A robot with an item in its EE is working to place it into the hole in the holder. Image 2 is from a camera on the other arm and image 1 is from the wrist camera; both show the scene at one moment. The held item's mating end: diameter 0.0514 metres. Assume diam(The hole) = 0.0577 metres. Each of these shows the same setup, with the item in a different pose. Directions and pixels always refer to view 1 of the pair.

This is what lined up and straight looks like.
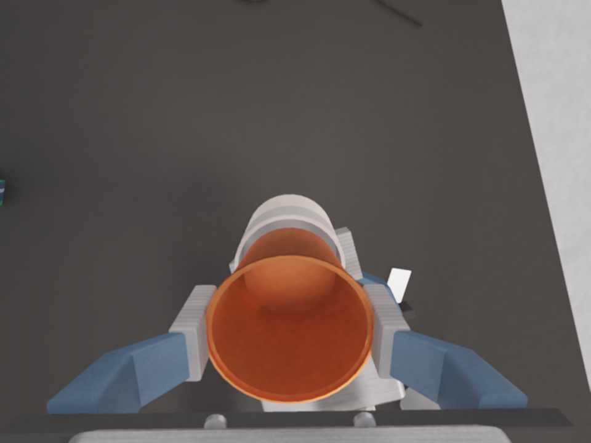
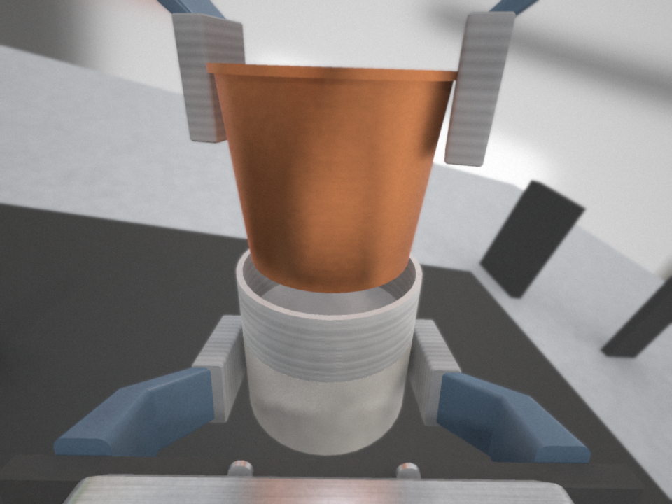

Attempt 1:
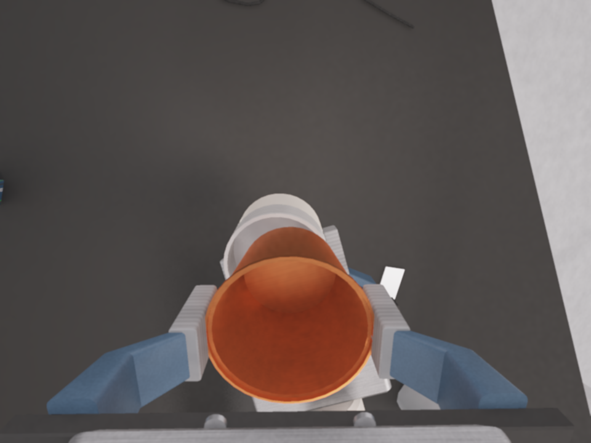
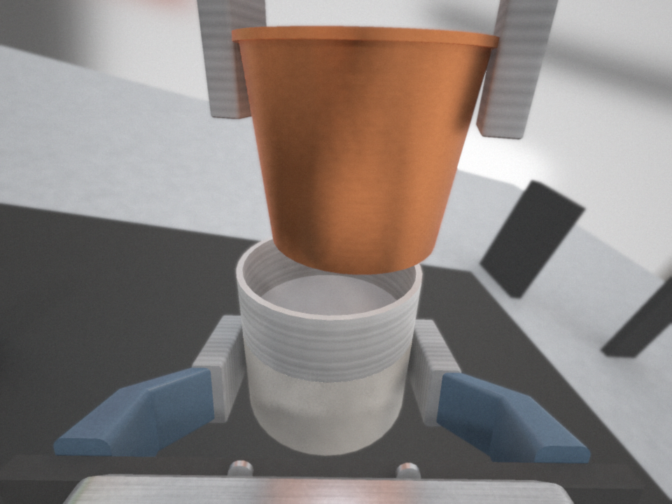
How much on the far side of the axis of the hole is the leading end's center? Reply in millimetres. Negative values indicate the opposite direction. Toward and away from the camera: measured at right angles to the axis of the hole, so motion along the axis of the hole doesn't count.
-1.6
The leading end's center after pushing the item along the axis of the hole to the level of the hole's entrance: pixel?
(289, 263)
